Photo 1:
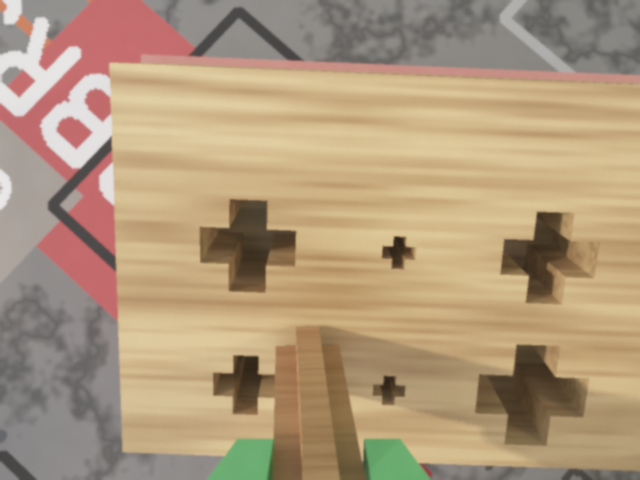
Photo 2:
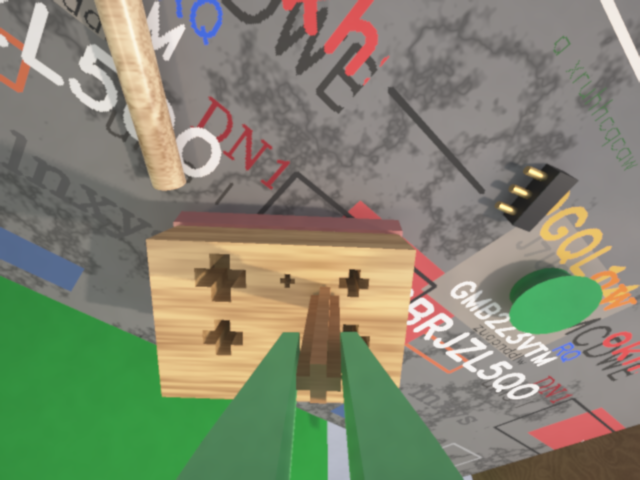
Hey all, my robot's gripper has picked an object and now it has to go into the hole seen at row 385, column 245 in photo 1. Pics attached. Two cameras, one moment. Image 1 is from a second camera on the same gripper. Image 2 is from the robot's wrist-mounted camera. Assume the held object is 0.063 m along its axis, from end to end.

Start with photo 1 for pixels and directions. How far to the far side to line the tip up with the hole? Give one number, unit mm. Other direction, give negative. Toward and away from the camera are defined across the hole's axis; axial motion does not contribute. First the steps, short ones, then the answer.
Photo 1: tip at [307, 355], hole at [245, 385]
Photo 2: tip at [325, 299], hole at [353, 283]
Let g be the gap along the axis, d the offset away from photo 1's camera, and s the offset to the right in photo 1
s ≈ 13.7 mm
In photo 1 it looks -9.6 mm out along the axis: 0.46 g + 0.88 d - 0.08 s = -9.6
In photo 2 it looks 4.4 mm out along the axis: 0.39 g - 0.84 d - 0.38 s = 4.4
Solving: g = 1.8 mm, d = -10.6 mm
Final answer: 10.6
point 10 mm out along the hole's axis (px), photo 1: [241, 405]
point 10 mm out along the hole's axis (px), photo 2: [356, 291]
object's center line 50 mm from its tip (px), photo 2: [320, 359]
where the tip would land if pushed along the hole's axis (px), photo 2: [325, 298]
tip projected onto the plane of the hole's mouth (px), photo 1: [307, 352]
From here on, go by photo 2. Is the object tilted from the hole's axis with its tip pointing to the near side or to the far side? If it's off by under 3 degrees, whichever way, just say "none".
none
